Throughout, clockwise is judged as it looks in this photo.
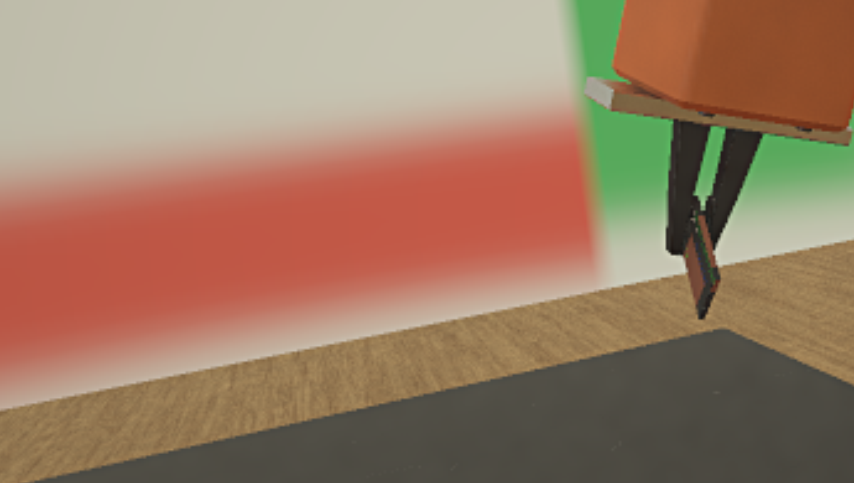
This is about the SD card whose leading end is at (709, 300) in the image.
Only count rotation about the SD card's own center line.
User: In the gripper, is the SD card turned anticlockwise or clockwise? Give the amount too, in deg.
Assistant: anticlockwise, 15°

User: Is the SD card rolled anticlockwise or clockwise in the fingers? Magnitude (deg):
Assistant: anticlockwise, 15°
